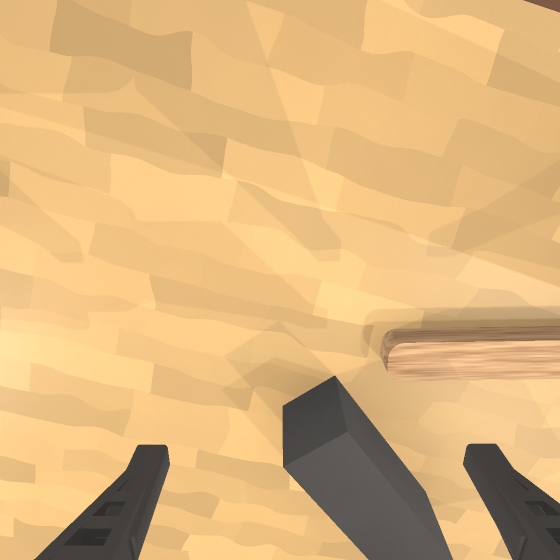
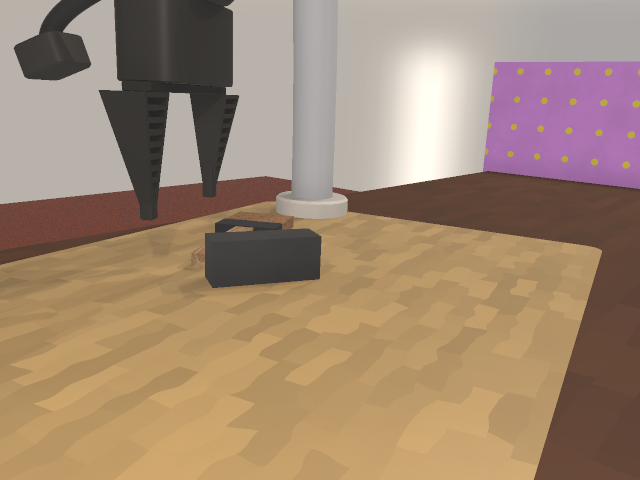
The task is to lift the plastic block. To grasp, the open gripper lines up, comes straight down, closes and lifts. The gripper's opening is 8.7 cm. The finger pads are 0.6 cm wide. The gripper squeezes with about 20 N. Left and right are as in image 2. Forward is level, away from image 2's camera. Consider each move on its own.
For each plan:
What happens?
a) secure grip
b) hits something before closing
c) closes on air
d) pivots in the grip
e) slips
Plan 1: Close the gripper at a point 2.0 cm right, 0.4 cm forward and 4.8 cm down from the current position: e
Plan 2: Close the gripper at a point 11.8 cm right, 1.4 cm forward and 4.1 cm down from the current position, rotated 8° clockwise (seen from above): c
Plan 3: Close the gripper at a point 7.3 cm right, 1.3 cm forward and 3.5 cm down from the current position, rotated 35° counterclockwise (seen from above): a
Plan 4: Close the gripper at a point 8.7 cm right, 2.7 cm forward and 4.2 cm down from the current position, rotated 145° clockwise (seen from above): a
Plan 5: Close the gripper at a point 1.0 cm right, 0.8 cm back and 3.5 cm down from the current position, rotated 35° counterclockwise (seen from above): c
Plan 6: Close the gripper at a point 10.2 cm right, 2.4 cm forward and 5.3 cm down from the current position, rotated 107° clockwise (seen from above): e
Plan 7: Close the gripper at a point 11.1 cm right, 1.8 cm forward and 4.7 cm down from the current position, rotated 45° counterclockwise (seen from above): e
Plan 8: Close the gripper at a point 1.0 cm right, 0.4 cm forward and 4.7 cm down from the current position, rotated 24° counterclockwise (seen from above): b
